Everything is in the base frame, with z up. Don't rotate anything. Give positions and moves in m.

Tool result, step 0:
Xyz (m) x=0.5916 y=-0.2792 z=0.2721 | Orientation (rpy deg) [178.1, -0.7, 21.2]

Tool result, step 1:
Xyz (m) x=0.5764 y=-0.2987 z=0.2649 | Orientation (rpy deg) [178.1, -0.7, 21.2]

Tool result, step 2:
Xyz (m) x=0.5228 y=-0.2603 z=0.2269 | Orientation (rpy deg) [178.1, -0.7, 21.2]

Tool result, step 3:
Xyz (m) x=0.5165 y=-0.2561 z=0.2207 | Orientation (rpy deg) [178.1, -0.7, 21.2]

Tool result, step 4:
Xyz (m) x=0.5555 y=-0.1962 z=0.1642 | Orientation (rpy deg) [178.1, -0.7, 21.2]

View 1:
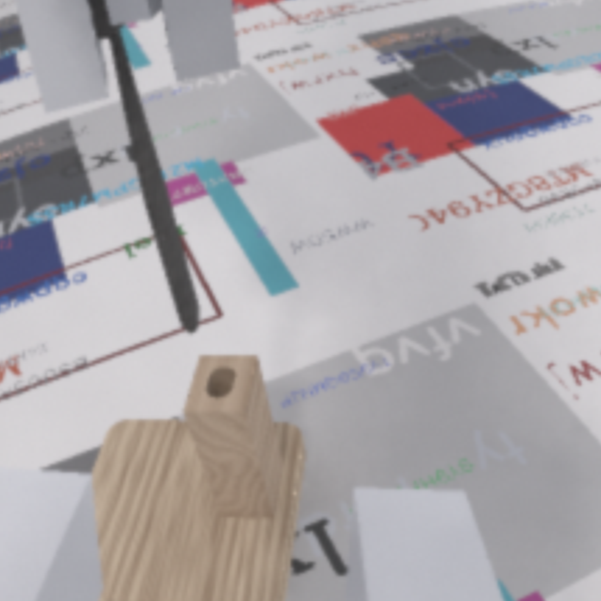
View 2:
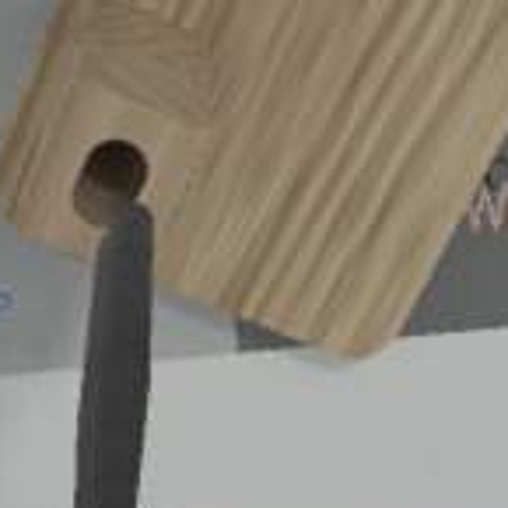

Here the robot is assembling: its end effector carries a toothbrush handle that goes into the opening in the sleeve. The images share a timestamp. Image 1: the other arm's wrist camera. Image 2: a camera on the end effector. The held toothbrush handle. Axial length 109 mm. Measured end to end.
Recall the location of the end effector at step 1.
x=0.5764 y=-0.2987 z=0.2649

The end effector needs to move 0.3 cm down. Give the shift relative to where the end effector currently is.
x=0.0000 y=0.0000 z=-0.0030
